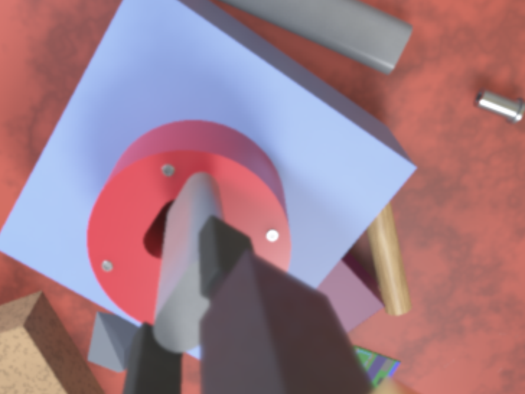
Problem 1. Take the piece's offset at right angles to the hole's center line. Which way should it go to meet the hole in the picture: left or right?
Left
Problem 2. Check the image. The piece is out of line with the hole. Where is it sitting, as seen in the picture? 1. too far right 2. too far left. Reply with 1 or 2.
1
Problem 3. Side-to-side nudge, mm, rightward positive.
-7 mm
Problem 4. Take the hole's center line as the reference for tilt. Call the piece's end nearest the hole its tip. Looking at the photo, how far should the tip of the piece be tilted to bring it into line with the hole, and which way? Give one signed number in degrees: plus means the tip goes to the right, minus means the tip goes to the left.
3°
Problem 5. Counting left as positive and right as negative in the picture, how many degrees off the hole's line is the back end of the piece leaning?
-3°
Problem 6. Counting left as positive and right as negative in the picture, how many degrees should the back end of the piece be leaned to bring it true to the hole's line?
3°
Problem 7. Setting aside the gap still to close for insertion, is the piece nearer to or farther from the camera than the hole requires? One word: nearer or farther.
nearer
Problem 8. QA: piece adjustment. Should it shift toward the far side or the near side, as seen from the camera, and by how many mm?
Far side, 18 mm
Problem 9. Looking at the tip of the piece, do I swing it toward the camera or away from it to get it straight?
Toward
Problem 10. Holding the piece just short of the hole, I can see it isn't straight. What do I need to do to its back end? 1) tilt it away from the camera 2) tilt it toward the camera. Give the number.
1
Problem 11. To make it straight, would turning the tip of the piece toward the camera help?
Yes
